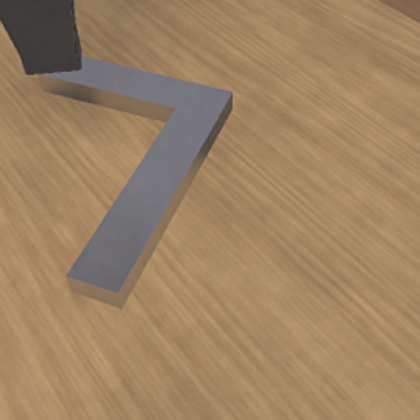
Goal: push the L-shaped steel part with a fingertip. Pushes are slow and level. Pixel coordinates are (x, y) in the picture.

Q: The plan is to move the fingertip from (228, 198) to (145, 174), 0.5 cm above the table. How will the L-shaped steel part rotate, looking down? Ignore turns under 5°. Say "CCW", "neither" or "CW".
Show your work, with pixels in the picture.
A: In the picture, it goes mostly left.
The center of mass is at (143, 140).
The push's line passes below the center of mass.
Pushing left, below the center of mass, turns it clockwise.
Answer: CW
